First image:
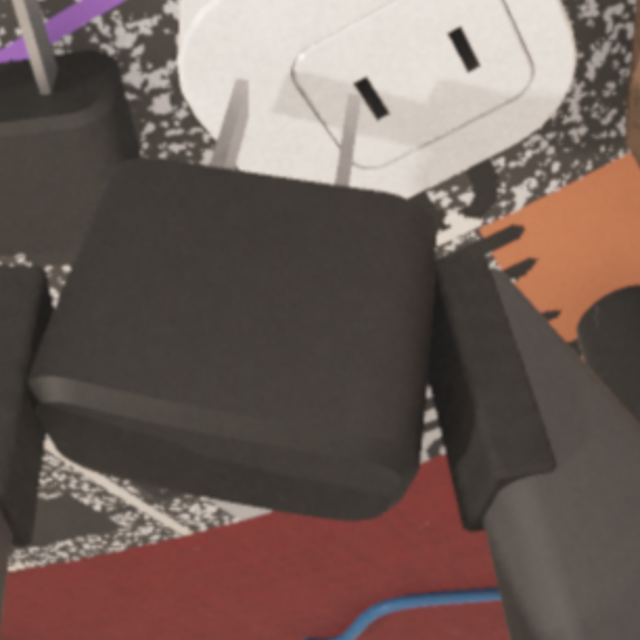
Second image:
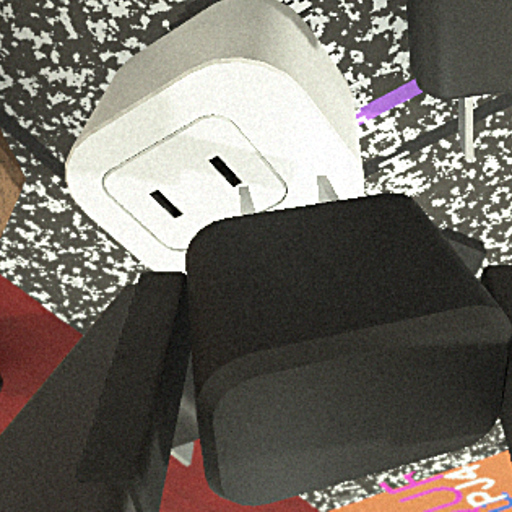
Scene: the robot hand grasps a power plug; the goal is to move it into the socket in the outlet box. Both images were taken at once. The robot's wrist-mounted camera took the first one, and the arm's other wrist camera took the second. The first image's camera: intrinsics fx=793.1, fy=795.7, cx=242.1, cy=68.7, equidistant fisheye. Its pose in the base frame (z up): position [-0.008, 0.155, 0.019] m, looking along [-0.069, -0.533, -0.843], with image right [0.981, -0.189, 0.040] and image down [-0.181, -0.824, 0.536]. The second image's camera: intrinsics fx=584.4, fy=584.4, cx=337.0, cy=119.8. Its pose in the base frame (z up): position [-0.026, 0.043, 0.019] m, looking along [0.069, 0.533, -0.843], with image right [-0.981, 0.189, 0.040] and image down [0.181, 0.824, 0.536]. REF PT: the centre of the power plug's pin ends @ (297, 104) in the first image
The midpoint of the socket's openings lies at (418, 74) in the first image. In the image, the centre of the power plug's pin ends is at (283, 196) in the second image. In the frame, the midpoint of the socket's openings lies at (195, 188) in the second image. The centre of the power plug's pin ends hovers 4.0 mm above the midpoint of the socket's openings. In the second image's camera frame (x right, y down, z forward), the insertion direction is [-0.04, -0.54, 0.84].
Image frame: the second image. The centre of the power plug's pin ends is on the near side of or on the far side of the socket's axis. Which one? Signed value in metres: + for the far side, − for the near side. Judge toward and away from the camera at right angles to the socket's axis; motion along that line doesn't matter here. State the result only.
-0.0042
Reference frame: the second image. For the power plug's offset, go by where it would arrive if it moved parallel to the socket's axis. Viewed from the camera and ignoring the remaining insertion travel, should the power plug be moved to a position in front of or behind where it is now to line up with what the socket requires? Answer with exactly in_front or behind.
behind
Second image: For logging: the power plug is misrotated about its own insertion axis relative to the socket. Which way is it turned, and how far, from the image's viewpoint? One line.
clockwise 33 degrees
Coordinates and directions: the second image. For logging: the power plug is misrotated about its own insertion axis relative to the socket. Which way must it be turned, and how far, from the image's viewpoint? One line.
counterclockwise 33 degrees
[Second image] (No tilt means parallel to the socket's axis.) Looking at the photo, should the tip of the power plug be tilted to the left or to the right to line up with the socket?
To the right.
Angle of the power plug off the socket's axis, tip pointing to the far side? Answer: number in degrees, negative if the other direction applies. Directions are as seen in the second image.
12
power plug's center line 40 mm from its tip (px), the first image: (223, 433)
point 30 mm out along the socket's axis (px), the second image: (156, 340)
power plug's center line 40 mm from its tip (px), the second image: (358, 388)
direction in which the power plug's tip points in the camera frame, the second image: [-0.27, -0.37, 0.89]
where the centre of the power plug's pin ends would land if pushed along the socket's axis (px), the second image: (284, 181)
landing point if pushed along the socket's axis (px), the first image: (294, 85)
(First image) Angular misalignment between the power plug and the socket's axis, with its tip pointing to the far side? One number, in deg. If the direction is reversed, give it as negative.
-5
